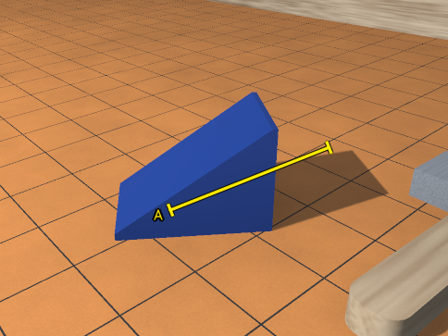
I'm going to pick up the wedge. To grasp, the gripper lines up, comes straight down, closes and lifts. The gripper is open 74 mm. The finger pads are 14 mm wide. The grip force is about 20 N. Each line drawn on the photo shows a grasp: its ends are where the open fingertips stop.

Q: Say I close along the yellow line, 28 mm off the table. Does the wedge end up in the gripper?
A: No.
